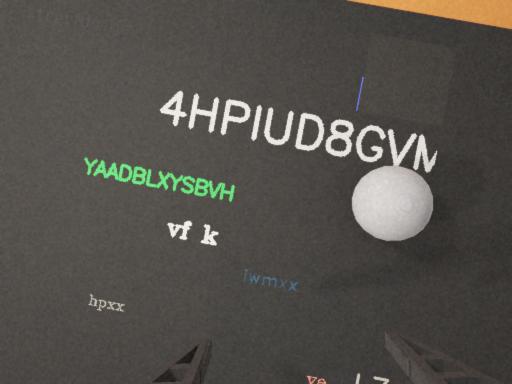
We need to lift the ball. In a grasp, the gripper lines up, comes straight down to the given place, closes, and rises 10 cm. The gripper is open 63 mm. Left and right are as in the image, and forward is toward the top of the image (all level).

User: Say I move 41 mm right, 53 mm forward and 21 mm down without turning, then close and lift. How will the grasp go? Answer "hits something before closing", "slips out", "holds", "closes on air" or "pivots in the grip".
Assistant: holds

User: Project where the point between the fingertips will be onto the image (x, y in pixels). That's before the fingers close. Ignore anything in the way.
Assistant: (390, 196)

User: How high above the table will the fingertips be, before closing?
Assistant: 18 mm

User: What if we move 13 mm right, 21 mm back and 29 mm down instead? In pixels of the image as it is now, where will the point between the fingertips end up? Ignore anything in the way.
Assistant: (321, 359)

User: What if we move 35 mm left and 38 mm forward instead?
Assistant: (201, 237)

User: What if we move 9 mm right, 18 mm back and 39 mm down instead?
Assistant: (307, 341)
